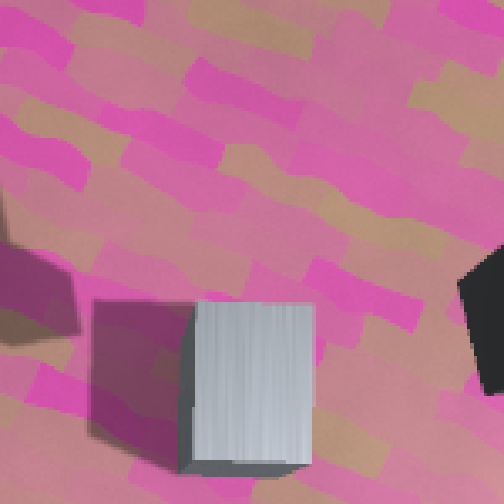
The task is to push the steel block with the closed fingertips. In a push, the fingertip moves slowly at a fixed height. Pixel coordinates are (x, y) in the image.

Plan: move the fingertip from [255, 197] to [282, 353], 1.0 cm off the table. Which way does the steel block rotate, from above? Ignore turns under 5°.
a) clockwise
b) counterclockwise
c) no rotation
a
